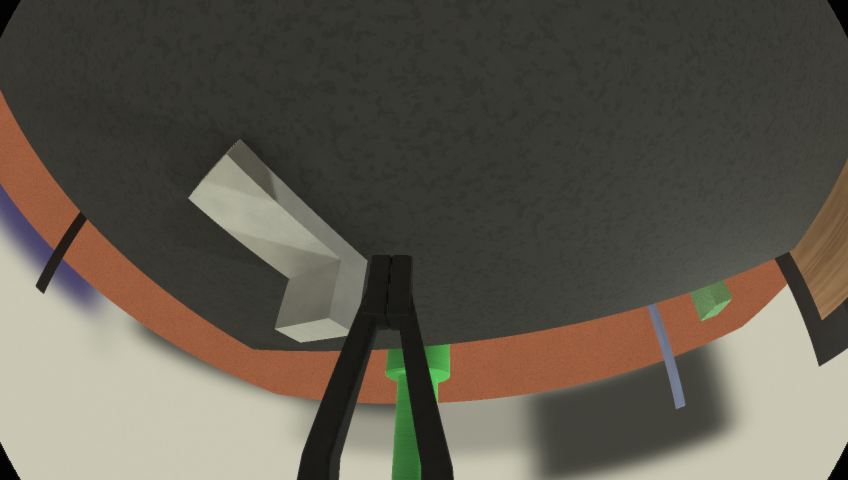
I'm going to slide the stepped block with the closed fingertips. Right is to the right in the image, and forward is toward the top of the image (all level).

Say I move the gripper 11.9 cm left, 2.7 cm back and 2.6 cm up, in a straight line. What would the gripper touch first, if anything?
Nothing

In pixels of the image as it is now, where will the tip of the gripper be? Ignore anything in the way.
(206, 316)

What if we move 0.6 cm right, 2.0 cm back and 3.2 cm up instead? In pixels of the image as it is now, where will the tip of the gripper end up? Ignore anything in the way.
(403, 346)

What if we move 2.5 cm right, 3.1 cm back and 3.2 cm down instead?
(442, 253)

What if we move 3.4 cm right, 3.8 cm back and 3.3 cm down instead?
(455, 258)

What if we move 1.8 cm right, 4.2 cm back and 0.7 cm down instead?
(430, 296)

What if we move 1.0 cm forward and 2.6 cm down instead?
(396, 211)

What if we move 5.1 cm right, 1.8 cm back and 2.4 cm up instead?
(500, 329)

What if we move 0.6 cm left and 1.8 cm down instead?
(384, 236)
